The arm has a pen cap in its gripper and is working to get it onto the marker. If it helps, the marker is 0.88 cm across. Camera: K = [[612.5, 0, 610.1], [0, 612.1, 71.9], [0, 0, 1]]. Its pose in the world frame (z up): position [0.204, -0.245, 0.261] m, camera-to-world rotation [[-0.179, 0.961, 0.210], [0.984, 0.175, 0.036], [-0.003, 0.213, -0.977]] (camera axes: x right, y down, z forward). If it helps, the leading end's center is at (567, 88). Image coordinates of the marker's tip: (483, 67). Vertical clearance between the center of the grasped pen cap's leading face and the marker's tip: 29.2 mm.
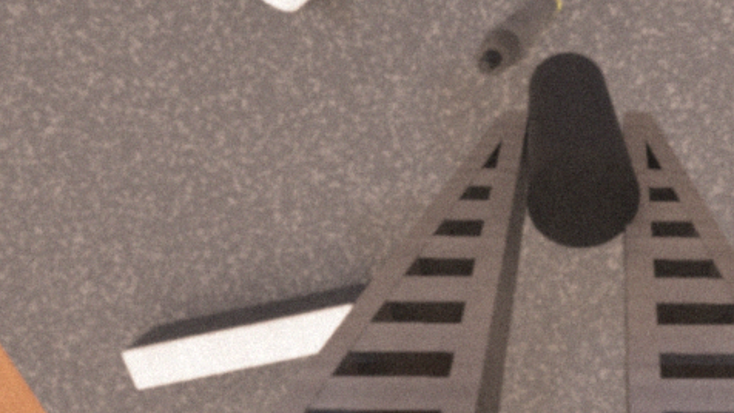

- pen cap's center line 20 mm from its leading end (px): (575, 141)
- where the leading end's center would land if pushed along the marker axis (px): (577, 55)
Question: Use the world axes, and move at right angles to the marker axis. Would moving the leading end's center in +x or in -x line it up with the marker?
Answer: +x
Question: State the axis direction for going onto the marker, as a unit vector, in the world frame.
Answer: [0.00, 0.00, -1.00]
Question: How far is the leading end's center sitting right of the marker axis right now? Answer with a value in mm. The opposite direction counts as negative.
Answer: 20.0
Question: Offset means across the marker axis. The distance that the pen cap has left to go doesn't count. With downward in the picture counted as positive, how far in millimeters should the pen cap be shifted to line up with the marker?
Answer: +2.5 mm
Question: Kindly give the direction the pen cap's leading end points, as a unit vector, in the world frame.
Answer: [-0.10, -0.14, -0.98]
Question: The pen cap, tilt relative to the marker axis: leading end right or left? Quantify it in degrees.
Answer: 7 deg left
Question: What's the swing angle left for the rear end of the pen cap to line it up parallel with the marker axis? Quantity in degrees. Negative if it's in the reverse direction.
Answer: 7
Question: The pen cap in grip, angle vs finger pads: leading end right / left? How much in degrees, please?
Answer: 7 deg left
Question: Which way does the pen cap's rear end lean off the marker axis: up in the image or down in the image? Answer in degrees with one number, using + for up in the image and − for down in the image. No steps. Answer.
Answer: -7
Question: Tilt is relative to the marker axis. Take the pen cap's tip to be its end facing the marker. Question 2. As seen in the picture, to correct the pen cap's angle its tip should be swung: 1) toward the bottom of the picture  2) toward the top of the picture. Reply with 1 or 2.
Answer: 1
